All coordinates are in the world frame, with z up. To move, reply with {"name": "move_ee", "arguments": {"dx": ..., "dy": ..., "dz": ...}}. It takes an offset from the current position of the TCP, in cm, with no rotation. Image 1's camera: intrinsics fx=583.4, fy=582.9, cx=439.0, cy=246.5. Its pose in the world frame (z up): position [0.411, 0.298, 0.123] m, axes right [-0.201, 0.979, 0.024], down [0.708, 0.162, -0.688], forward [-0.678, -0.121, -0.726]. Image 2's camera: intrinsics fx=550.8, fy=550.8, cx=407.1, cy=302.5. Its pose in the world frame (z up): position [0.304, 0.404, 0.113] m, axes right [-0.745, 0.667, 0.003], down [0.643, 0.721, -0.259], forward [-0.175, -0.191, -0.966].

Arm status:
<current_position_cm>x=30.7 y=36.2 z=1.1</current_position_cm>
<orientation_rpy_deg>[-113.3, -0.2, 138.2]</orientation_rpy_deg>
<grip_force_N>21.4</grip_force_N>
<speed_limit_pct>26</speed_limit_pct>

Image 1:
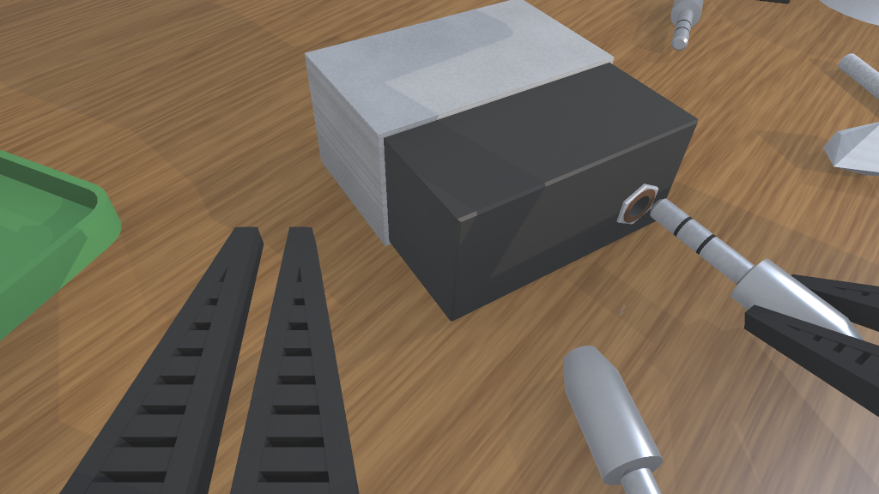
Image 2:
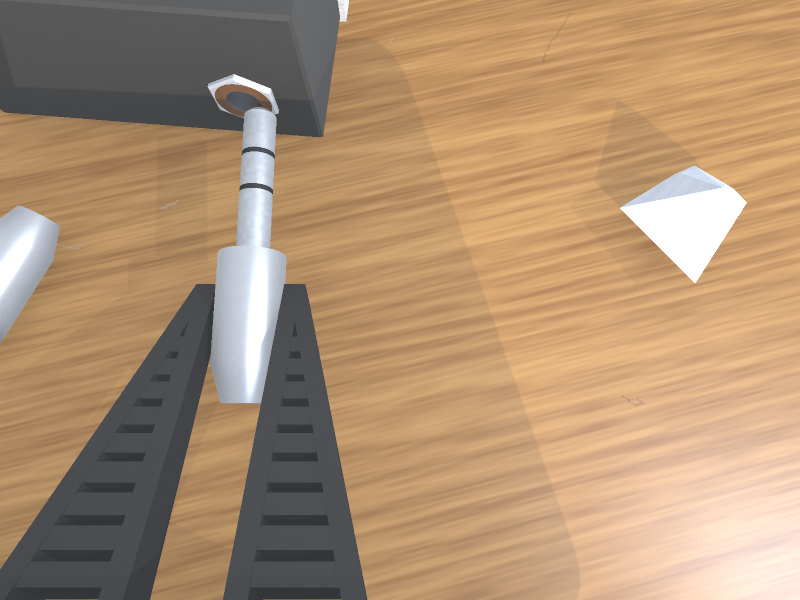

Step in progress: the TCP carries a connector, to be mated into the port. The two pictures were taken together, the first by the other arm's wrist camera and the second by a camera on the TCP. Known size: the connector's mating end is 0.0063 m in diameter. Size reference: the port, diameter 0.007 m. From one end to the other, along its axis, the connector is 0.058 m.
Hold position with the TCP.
{"name": "move_ee", "arguments": {"dx": 0.0, "dy": 0.0, "dz": 0.0}}

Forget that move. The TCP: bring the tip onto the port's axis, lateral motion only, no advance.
{"name": "move_ee", "arguments": {"dx": 0.3, "dy": -0.3, "dz": 0.0}}
